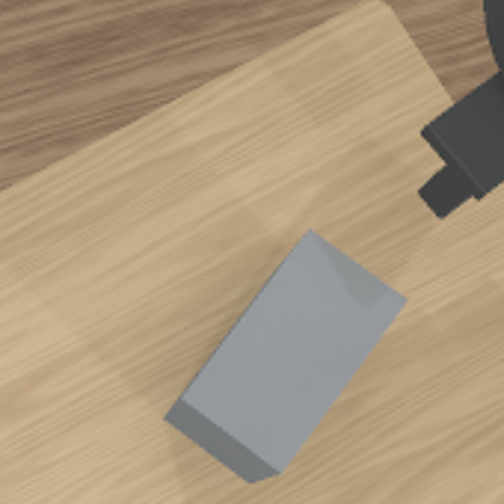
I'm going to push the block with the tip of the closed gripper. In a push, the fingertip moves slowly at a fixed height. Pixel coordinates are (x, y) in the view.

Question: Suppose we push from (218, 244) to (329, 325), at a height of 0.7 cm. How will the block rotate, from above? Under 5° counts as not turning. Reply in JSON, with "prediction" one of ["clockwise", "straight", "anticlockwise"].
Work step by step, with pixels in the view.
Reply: In the view, it goes mostly right.
The center of mass is at (277, 362). Projected to the push's height, it's at (265, 372).
The push's line passes above the center of mass.
Pushing right, above the center of mass, turns it clockwise.
Answer: {"prediction": "clockwise"}
